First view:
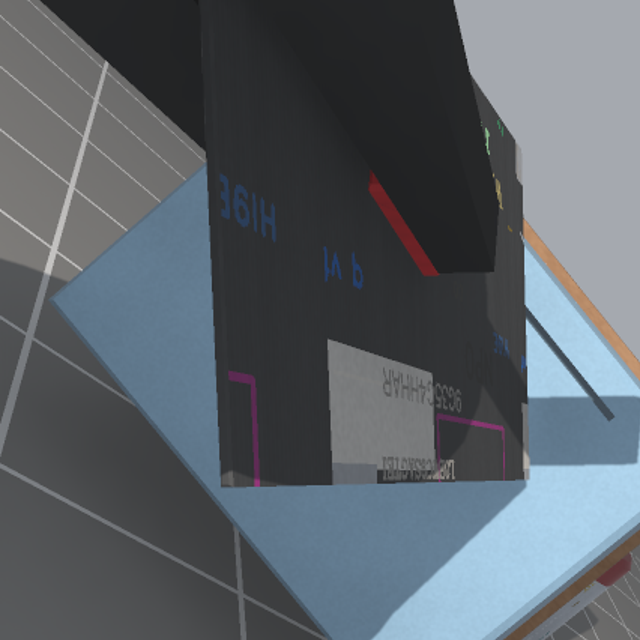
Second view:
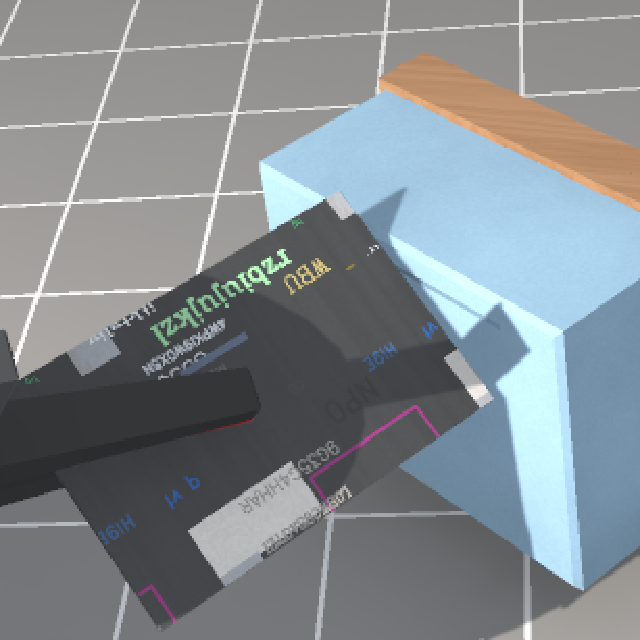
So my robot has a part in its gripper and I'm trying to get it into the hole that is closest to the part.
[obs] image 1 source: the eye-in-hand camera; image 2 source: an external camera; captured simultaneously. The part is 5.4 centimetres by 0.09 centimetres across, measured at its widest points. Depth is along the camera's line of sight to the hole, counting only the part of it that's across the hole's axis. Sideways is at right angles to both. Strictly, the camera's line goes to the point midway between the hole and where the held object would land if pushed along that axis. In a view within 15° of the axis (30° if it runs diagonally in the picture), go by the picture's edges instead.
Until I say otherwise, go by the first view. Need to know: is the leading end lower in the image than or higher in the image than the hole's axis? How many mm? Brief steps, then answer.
Leading end at [523, 316], hole at [510, 293]
Gap along the axis ≈ 3.0 mm
Pushed straight in, it lands at [527, 319]
Its miss has a component of 26.9 px down in the image
Scale that way ≈ 6.0 px/mm
Offset = 26.9 / 6.0 = 4.5 mm
=> Lower, 4.5 mm

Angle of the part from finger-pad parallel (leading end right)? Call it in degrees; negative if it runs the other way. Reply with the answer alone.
0

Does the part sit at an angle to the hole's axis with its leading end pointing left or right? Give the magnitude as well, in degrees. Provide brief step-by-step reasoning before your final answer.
Leading end at [523, 316]
50 mm back along its center line: [409, 233]
If it were straight, that would be at [409, 233]
The difference has a component of 0.0 px right
At about 9.11 px/mm, that's 0.0 / 9.11 = 0.0 mm
Its tail end leans asin(0.0 / 50) = 0° that way
=> 0°

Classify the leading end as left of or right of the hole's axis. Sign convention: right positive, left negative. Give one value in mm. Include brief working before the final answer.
Leading end at [523, 316], hole at [510, 293]
Gap along the axis ≈ 3.0 mm
Pushed straight in, it lands at [527, 319]
Its miss has a component of 16.9 px right
Scale that way ≈ 5.88 px/mm
Offset = 16.9 / 5.88 = 2.9 mm
=> +2.9

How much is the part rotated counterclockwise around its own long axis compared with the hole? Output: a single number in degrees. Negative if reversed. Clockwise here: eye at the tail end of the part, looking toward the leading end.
-38

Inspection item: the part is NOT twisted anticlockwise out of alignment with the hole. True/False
True

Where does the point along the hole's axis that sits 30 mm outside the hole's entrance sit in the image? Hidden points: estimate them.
[451, 247]

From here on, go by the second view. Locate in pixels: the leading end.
[415, 293]

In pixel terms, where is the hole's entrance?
[408, 274]

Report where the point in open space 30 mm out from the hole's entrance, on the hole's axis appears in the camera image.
[300, 342]

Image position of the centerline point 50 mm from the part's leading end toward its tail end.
[229, 413]

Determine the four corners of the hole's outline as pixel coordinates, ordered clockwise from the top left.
[327, 225], [496, 323], [496, 328], [328, 230]

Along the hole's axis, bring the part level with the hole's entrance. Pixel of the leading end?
[425, 286]

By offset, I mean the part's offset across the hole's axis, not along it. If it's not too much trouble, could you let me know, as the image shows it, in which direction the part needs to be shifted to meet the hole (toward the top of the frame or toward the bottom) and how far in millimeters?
Toward the top of the frame, 4.1 mm

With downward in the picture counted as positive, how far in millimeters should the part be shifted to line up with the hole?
-4.1 mm
